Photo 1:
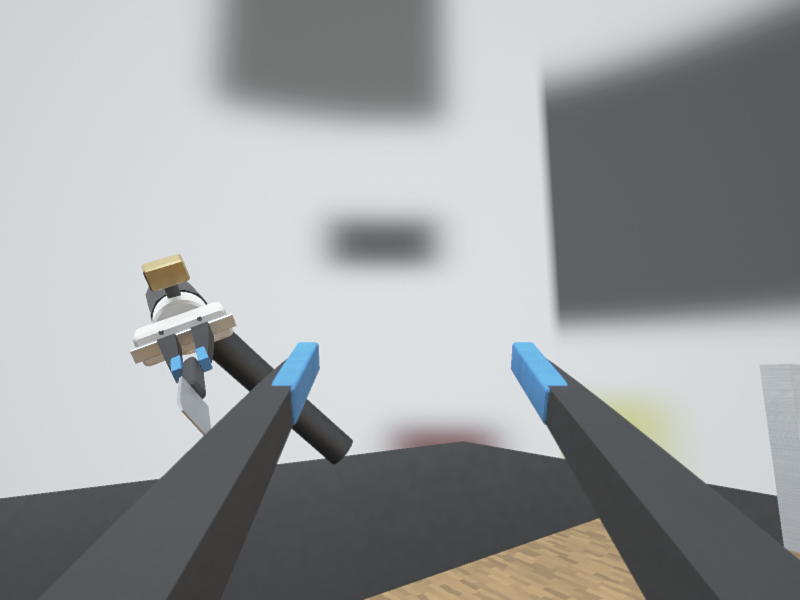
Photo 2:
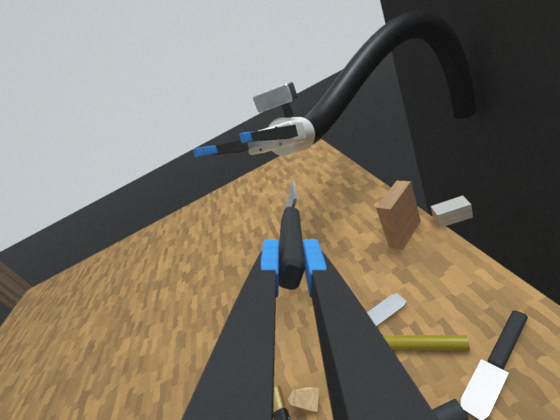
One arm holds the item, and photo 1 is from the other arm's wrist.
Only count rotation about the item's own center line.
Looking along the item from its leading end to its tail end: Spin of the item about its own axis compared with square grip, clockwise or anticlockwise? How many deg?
anticlockwise, 15.7°
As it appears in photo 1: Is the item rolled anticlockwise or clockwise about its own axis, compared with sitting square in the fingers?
anticlockwise
